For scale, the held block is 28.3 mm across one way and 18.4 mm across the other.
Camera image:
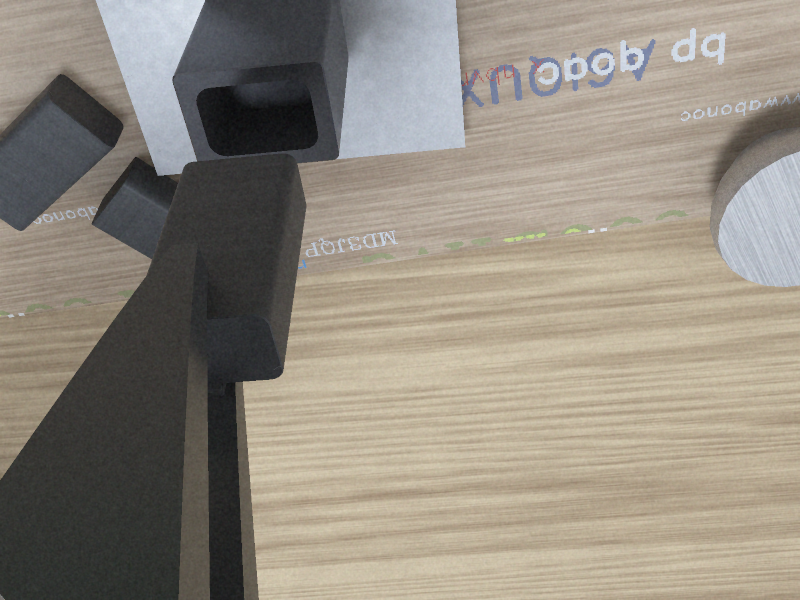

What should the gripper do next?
It's lined up and straight, so push it straight in.
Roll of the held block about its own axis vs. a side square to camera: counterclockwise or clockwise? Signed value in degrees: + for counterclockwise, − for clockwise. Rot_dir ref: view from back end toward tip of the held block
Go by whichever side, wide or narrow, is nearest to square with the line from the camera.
23.8
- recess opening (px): (258, 119)
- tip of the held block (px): (245, 188)
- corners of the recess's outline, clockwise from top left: (192, 89), (307, 78), (321, 147), (212, 157)
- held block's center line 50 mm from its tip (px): (212, 327)
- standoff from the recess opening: 33.0 mm
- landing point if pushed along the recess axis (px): (261, 120)
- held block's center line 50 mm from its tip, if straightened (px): (212, 327)
